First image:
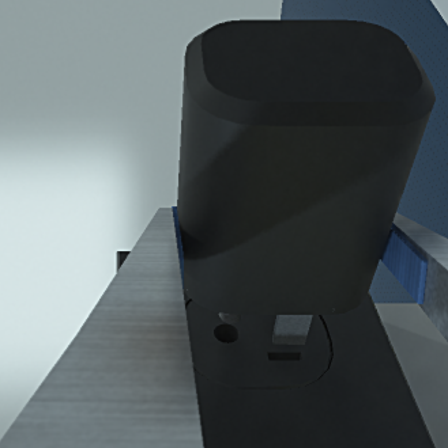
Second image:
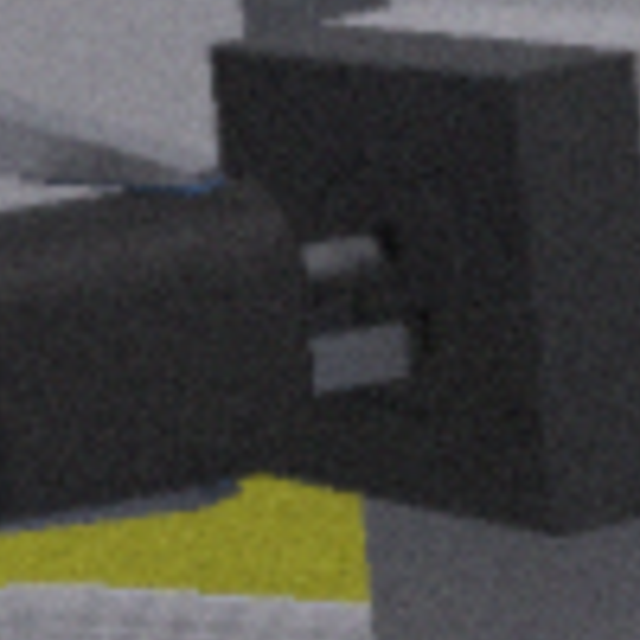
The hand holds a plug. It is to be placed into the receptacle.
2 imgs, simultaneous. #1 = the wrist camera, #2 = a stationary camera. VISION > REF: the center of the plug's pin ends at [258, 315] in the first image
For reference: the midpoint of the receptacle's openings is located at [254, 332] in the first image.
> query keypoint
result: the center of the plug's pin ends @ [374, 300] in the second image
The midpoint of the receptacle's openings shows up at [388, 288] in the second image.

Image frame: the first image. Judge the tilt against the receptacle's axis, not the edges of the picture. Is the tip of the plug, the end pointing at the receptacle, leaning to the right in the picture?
No
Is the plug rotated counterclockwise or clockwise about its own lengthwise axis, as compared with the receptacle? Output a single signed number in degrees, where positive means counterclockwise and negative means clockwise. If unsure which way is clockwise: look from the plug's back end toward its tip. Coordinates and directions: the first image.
-2
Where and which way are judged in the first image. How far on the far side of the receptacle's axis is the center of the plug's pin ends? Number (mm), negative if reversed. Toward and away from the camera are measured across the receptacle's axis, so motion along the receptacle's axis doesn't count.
1.5
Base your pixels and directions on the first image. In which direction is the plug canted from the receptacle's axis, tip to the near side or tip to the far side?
Far side
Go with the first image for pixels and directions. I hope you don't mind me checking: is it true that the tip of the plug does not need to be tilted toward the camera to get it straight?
No
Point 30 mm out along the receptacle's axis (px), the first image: [268, 220]
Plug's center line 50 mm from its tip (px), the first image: [293, 128]
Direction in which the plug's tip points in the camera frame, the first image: [0.01, 0.75, 0.66]
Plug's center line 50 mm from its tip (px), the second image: [27, 361]
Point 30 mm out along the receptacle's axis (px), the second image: [204, 328]
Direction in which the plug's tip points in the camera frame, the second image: [0.91, -0.07, 0.41]
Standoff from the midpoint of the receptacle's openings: 3.6 mm
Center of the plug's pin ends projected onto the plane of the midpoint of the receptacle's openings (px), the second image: [396, 295]
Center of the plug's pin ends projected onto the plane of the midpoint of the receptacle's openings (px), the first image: [256, 328]
